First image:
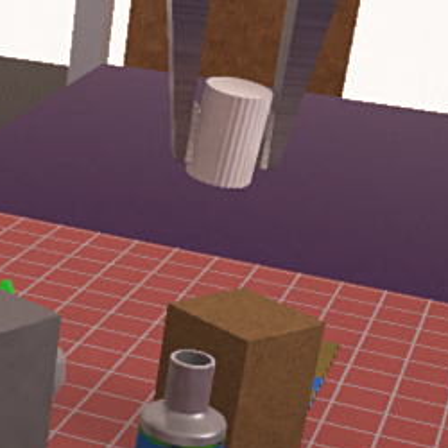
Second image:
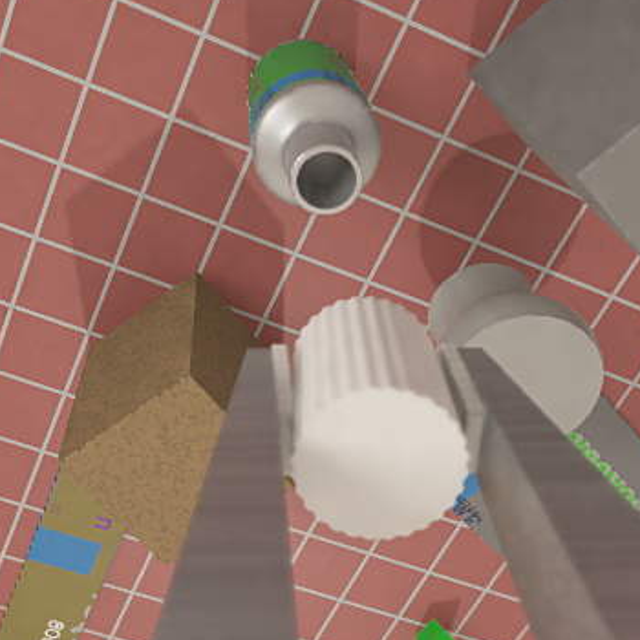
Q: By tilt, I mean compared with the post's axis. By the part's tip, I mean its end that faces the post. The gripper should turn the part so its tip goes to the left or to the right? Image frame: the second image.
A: So the tip goes to the left.
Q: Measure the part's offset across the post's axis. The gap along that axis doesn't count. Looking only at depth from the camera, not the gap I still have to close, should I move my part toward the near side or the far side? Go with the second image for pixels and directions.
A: Toward the near side.
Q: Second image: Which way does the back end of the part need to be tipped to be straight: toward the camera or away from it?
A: The back end needs to be tipped away from the camera.
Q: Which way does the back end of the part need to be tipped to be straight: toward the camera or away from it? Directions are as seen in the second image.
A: The back end needs to be tipped away from the camera.
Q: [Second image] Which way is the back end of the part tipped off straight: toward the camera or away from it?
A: The back end is tipped toward the camera.
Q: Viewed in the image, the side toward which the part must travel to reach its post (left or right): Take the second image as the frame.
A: Right
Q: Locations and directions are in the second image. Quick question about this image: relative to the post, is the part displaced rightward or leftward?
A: It's displaced leftward.
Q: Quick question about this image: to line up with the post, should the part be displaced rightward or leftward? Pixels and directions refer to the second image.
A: It should be displaced rightward.
